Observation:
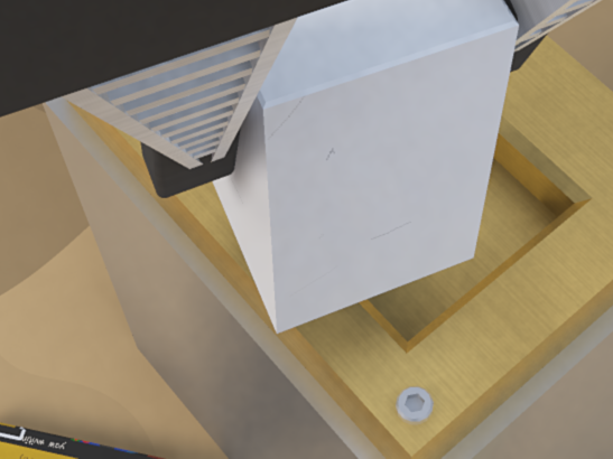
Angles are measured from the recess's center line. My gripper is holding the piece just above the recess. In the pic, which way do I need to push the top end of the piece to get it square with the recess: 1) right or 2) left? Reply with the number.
2
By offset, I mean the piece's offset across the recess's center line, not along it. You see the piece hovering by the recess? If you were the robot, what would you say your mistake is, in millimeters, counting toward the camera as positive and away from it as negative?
+10.5 mm
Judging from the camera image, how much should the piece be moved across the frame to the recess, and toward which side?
13.3 mm toward the right
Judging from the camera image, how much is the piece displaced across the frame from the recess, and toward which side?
13.3 mm toward the left
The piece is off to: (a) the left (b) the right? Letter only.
a
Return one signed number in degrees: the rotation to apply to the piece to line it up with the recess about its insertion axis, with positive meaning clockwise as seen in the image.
-17
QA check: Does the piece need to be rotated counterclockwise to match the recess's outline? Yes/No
Yes
